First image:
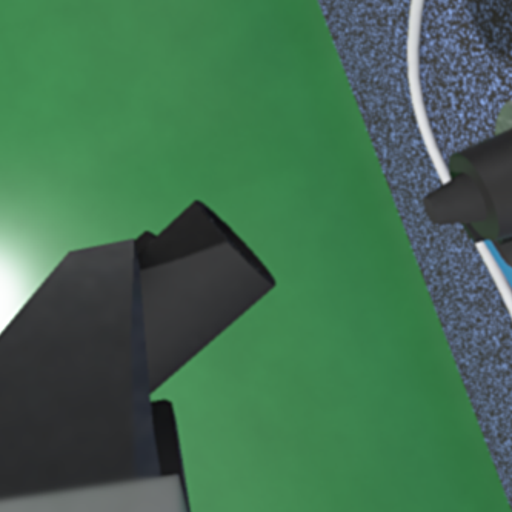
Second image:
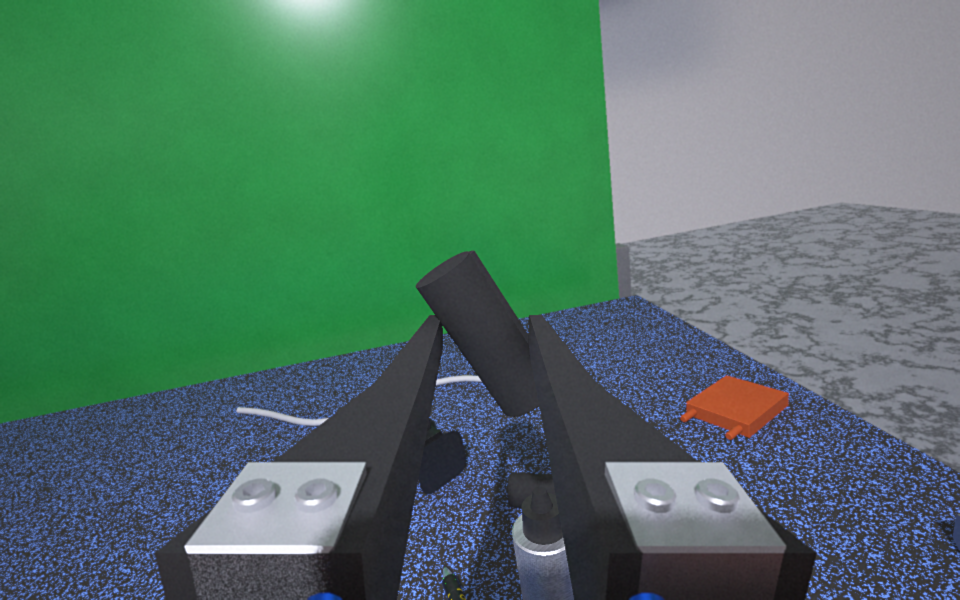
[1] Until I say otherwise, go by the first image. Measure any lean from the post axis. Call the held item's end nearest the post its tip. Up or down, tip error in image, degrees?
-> Up 22°
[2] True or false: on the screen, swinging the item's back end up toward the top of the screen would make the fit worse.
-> False
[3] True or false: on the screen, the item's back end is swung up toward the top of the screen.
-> False
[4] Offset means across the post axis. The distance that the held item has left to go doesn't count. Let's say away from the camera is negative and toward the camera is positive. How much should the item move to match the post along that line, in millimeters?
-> +13.1 mm
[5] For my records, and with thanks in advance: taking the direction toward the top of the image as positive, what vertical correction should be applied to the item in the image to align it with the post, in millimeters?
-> -5.4 mm
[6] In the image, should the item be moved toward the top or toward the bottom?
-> Bottom
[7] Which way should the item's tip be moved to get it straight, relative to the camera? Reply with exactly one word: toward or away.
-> away
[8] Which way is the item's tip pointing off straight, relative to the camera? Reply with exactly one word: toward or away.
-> toward
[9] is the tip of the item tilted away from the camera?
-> no
